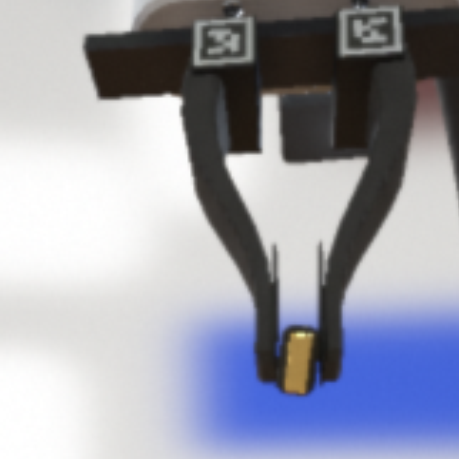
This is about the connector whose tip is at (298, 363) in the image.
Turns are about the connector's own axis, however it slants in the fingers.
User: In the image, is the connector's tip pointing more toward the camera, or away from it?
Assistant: toward
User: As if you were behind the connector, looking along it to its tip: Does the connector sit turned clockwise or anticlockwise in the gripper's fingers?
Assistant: anticlockwise
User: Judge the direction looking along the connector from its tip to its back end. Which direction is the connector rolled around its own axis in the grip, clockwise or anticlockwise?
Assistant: clockwise
